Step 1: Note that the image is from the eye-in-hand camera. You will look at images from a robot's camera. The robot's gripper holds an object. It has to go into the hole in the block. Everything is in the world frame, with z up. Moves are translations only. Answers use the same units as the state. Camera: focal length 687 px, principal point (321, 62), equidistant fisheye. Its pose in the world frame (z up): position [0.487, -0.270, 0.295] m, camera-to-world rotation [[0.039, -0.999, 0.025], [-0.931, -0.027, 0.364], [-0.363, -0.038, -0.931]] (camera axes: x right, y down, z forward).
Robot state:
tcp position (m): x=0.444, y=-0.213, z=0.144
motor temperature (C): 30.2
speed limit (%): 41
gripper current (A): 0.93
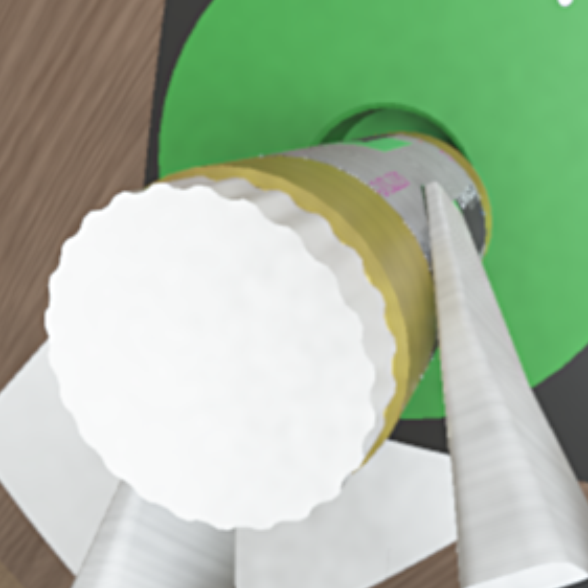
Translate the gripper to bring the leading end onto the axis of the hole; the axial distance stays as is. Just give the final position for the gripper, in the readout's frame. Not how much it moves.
x=0.450, y=-0.202, z=0.144
